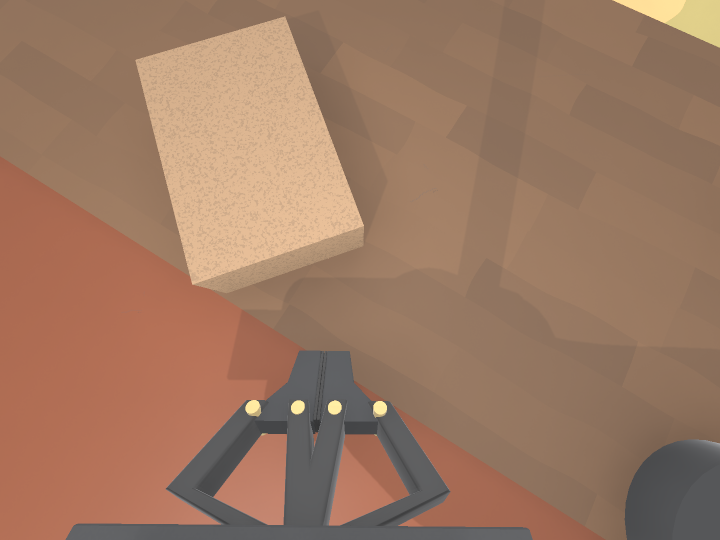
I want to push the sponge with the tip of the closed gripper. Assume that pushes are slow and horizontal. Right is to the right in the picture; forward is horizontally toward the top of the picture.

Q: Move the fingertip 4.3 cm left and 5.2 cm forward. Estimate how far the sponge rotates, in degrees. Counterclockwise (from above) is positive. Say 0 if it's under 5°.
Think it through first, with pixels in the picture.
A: The push goes from (325, 358) to (230, 237).
In the picture, it goes mostly up.
The center of mass is at (255, 157).
The push's line passes left of the center of mass.
Pushing up, left of the center of mass, turns it clockwise.
Answer: -16
